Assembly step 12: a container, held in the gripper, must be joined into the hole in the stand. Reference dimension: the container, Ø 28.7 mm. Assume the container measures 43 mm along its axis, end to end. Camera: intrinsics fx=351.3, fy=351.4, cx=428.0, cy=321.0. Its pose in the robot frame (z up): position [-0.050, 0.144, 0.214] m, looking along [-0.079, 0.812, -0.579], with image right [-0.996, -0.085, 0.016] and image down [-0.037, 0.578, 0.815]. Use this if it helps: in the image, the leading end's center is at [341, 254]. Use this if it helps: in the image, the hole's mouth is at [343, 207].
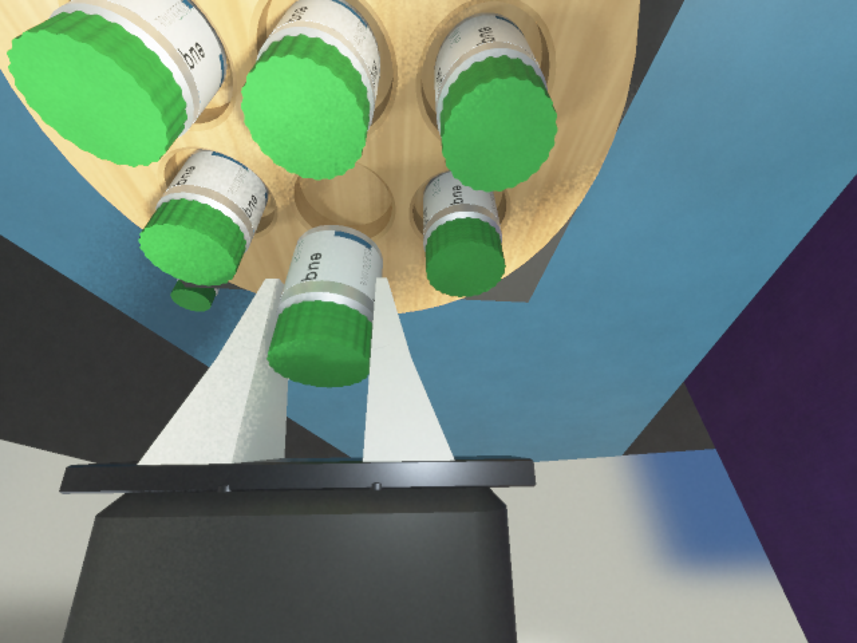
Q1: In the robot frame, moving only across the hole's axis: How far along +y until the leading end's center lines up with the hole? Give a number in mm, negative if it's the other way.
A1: 0.1

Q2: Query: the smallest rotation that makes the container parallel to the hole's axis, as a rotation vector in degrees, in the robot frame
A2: [0, 0, 0]

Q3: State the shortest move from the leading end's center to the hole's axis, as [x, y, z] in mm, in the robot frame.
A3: [2.3, 0.1, 0.0]

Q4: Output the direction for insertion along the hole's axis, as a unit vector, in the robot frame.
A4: [0.00, 0.00, -1.00]
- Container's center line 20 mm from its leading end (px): [332, 300]
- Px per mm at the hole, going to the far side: 2.1
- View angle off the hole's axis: 38 degrees
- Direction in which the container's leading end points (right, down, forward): [-0.02, -0.82, 0.58]
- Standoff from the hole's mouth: 25.6 mm
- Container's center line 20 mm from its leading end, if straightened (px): [332, 300]
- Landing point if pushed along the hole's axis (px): [349, 207]
